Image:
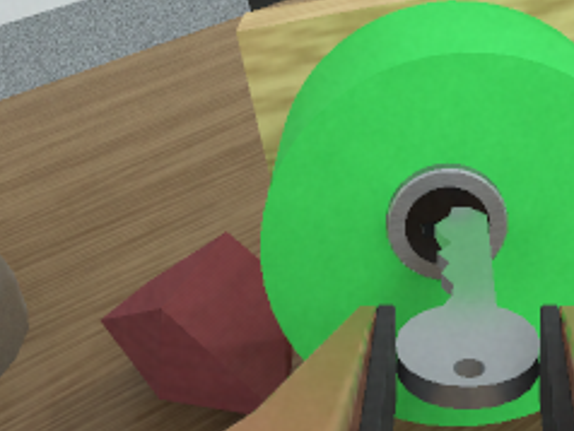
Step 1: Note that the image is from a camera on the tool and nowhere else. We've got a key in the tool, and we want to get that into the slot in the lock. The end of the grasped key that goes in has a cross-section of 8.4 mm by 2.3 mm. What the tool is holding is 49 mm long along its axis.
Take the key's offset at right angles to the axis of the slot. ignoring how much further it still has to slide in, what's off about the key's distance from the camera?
it's too close
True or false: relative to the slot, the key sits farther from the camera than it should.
False
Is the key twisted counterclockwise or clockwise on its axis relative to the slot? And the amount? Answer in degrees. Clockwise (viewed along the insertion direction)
10° clockwise
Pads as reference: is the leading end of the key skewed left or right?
left
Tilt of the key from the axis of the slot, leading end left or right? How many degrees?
3° right
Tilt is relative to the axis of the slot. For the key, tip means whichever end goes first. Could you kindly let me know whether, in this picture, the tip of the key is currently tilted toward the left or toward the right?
The tip is tilted toward the right.
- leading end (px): (460, 213)
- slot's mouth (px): (447, 226)
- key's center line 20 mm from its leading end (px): (463, 276)
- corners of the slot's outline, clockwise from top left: (420, 224), (471, 214), (474, 228), (423, 237)
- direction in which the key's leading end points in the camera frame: [-0.03, -0.27, 0.96]
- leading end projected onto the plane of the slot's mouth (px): (458, 201)
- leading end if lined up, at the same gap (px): (449, 238)
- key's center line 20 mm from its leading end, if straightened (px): (469, 273)
